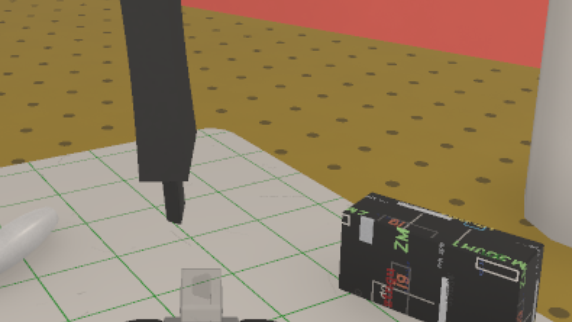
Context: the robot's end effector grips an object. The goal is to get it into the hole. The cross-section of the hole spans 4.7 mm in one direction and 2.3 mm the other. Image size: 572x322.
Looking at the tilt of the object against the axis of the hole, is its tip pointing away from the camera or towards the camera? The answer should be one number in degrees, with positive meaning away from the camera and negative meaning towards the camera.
0.1
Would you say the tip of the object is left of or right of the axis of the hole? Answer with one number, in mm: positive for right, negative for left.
-3
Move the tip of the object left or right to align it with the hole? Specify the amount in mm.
right, 3 mm
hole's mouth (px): [201, 285]
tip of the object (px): [175, 214]
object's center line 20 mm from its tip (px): [158, 55]
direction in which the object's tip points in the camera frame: [0.08, 0.91, 0.41]
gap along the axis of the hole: 10 mm
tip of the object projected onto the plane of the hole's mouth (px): [176, 287]
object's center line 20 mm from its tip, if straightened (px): [173, 54]
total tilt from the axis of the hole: 4.5°
